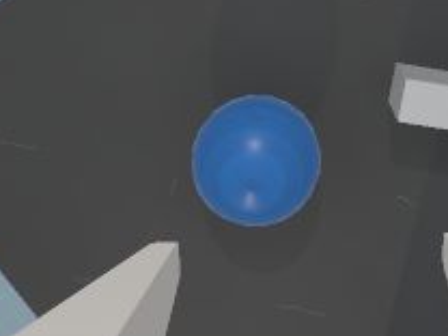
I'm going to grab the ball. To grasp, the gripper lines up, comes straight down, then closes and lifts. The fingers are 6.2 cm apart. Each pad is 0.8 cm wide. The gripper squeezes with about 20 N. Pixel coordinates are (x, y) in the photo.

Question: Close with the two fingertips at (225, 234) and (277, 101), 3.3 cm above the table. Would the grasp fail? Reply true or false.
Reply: false
